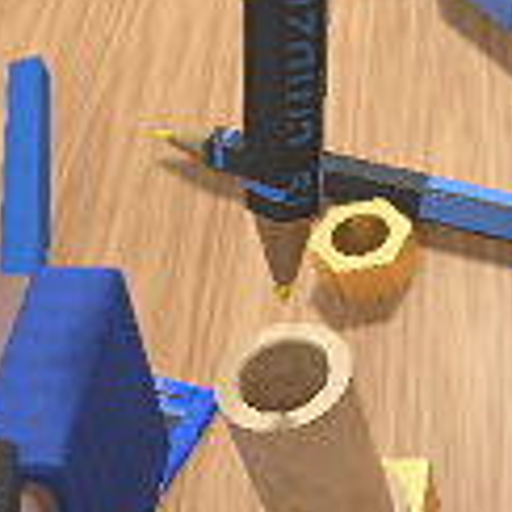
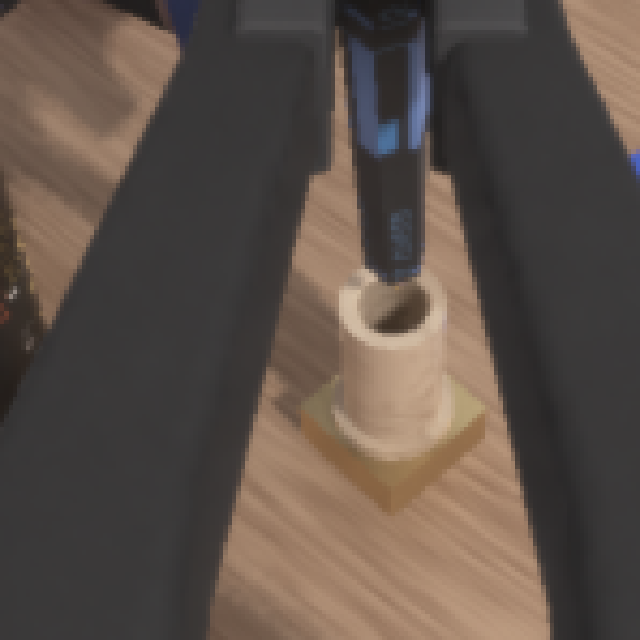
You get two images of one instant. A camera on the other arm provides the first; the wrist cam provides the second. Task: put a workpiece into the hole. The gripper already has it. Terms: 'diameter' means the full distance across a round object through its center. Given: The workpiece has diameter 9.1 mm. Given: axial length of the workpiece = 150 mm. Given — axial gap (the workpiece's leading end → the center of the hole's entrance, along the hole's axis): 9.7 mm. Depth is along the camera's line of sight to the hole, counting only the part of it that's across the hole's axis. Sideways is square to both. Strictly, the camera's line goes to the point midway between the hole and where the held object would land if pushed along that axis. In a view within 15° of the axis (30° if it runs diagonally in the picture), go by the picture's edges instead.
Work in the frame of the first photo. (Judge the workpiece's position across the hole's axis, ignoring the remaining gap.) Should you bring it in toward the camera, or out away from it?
In toward the camera
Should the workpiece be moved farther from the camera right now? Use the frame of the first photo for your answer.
No
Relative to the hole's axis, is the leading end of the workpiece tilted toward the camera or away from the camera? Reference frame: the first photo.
toward
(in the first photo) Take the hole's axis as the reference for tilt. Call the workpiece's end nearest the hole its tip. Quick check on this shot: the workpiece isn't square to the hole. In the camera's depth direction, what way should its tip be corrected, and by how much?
Away from the camera, 5°
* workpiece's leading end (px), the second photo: [396, 286]
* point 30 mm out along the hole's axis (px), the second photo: [391, 187]
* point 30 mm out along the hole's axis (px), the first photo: [215, 191]
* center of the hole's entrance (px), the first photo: [282, 374]
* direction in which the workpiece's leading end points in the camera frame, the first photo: [-0.11, 0.81, 0.58]
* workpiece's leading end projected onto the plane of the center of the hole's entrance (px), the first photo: [302, 356]
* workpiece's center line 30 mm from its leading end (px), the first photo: [285, 72]
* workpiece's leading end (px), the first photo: [283, 302]
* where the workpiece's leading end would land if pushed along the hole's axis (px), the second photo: [396, 321]
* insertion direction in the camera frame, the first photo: [0.11, 0.70, 0.70]
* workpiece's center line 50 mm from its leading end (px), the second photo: [390, 159]
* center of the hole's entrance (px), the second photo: [392, 303]
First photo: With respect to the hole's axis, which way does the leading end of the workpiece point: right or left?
left
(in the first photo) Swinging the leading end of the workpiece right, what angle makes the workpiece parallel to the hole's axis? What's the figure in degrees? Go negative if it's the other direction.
15
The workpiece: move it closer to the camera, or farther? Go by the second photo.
Farther
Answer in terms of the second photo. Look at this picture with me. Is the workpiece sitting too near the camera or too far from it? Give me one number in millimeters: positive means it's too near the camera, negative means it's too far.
+3 mm
